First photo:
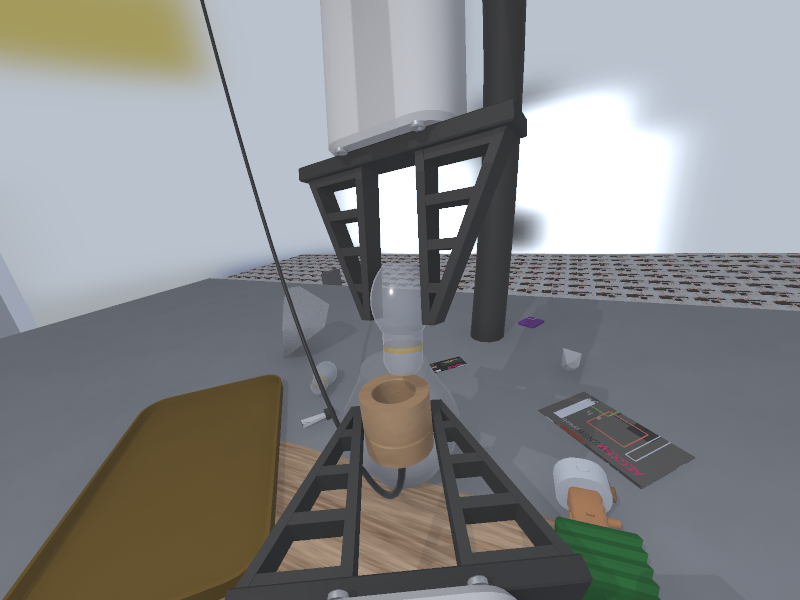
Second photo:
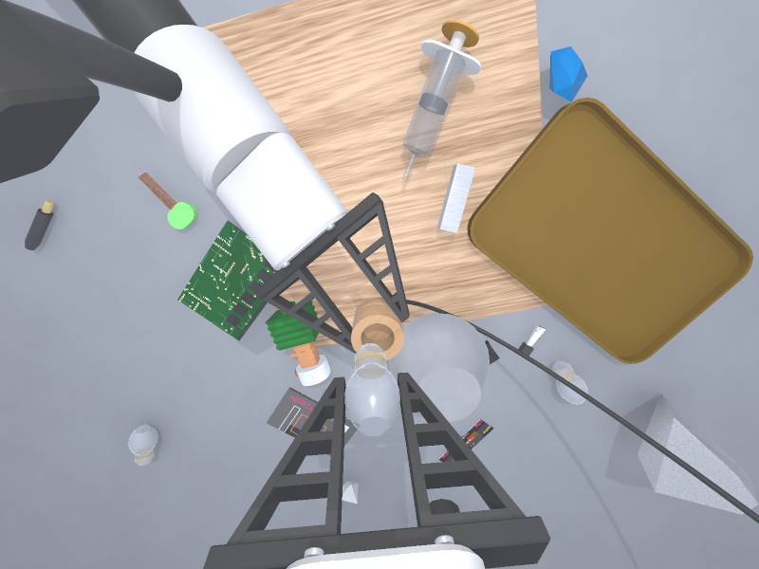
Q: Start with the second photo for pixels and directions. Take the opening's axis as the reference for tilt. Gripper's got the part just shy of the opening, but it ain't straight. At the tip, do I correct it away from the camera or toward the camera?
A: Away

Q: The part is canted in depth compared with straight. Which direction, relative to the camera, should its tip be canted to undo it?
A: Away from the camera

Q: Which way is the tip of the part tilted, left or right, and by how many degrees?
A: Left, 3 degrees

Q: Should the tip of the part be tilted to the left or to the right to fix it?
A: The tip should be tilted to the right.

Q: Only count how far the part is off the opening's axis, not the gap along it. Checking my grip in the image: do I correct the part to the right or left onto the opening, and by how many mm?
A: Right, 4.0 mm

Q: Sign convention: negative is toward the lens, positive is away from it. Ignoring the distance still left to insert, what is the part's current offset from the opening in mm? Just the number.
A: 3.0

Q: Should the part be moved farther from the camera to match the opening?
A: No
